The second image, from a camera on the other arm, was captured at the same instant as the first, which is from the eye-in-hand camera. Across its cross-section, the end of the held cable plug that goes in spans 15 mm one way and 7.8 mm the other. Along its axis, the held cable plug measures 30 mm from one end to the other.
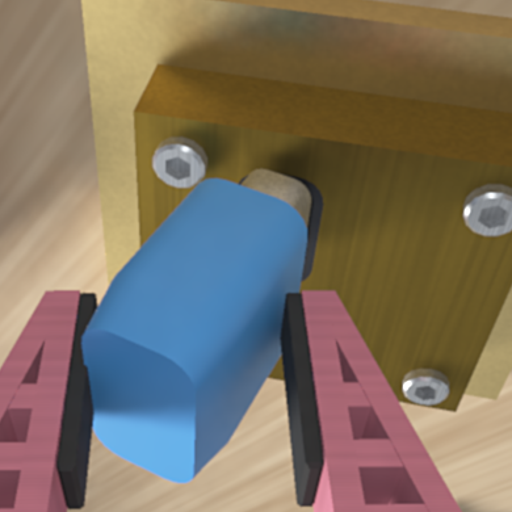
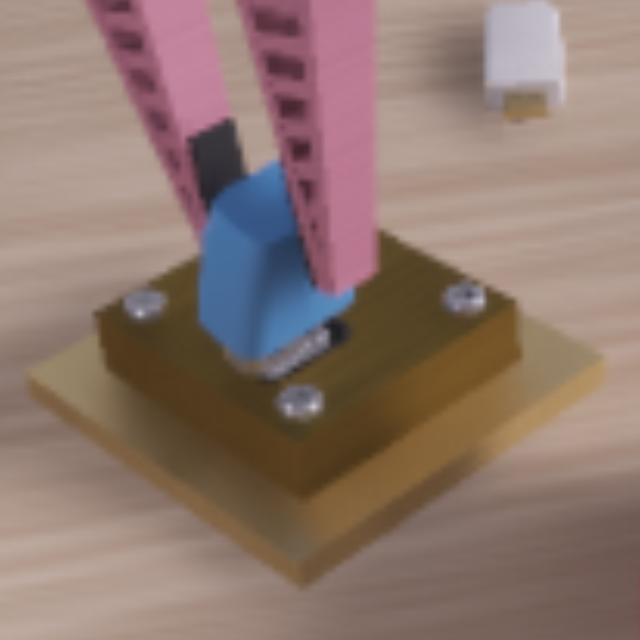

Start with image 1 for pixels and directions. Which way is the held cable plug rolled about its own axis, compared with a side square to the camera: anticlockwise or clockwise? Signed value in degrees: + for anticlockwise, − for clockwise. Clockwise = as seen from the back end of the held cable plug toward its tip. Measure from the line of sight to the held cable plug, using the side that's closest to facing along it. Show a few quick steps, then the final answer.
Across its tip, its midline runs from (245, 214) to (306, 236)
Square to the camera, that would run from (248, 205) to (302, 245)
So it's rolled about 22° anticlockwise
Answer: +22

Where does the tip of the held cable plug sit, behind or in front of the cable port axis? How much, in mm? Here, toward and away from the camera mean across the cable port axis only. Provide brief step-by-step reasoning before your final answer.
Image 1: tip at (275, 225), cable port at (274, 231)
Image 2: tip at (273, 341), cable port at (292, 345)
Let g be the gap along the axis, d the offset away from image 1's camera, and s the offset to the right in image 1
s ≈ -0.1 mm
In image 1 it looks -0.7 mm out along the axis: 0.67 g + 0.74 d = -0.7
In image 2 it looks -2.7 mm across the axis (right is positive): 0.84 d - 0.54 s = -2.7
Solving: g = 2.6 mm, d = -3.3 mm
Answer: In front, 3.3 mm

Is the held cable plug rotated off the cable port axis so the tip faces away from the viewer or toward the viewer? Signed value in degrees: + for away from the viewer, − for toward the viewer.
0
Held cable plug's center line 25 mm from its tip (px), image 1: (166, 374)
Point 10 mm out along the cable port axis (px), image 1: (262, 290)
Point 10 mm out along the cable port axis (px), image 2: (285, 288)
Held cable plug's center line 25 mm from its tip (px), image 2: (284, 219)
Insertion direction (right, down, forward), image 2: [0.07, 0.82, 0.57]
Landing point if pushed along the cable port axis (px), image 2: (275, 355)
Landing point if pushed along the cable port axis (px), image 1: (278, 211)

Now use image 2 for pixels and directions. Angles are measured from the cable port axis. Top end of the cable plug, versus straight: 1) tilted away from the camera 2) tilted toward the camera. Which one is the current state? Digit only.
2
